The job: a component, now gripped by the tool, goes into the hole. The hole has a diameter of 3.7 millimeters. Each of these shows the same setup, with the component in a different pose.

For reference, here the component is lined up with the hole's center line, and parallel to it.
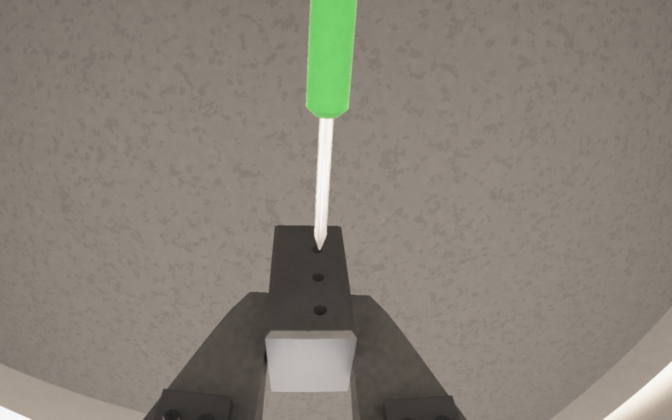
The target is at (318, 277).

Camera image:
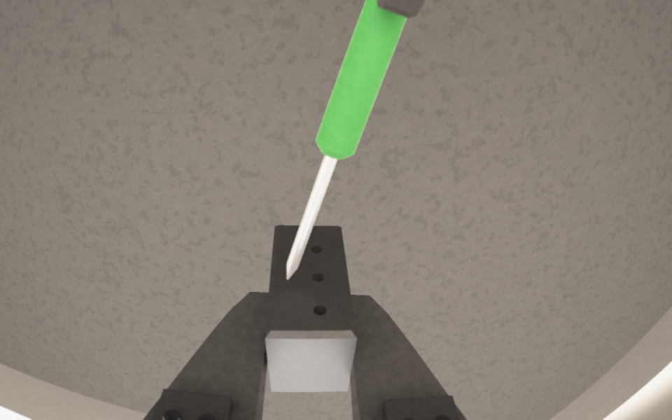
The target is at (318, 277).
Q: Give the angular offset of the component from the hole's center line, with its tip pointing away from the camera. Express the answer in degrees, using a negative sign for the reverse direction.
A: -4
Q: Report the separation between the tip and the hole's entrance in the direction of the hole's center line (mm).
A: 2.9 mm

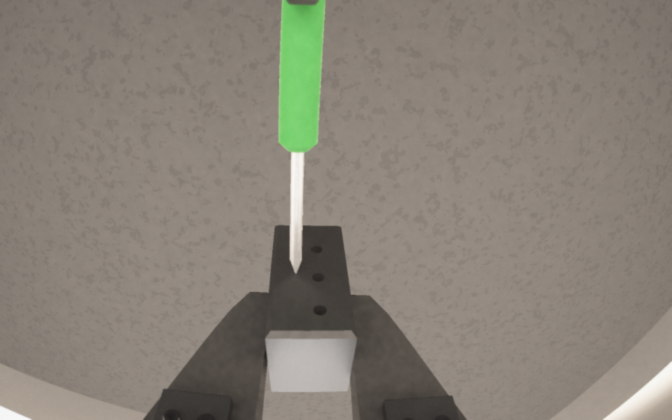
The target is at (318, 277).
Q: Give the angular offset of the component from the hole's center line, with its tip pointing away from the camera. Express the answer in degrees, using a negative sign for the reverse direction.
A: -3
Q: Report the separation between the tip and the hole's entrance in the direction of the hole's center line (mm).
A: 0.2 mm

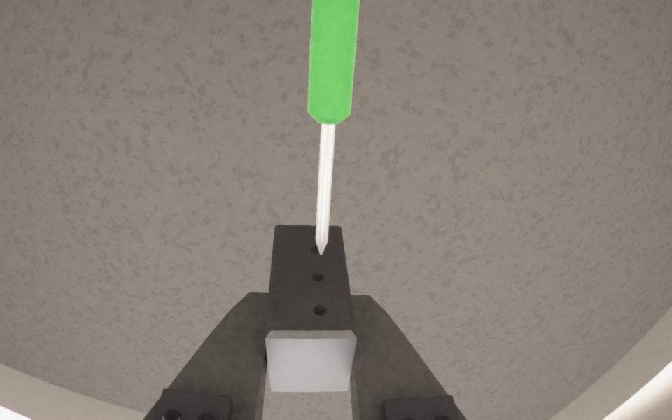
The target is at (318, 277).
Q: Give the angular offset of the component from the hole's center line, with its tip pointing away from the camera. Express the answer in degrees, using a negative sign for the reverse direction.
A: 0
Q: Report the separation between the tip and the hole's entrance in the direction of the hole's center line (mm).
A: 9.5 mm

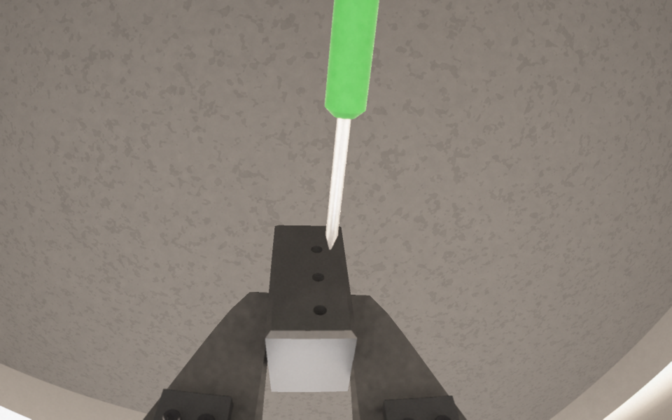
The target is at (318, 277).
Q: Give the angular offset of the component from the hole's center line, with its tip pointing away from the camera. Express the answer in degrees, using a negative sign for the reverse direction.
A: -2
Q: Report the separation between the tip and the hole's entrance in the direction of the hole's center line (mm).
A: 9.7 mm

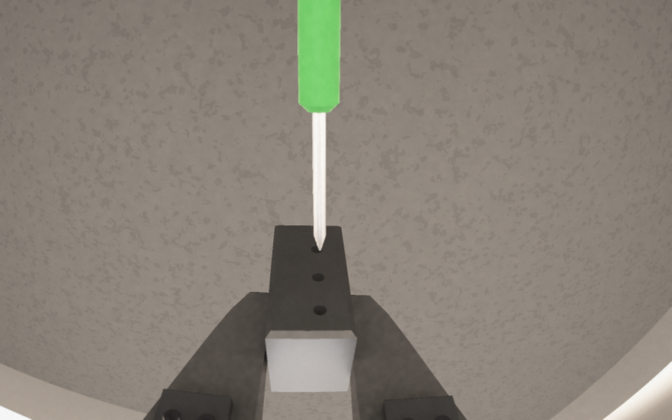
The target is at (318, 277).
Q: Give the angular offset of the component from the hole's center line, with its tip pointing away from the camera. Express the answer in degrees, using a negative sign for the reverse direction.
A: -6
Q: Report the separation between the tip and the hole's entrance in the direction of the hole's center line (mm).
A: 10.3 mm
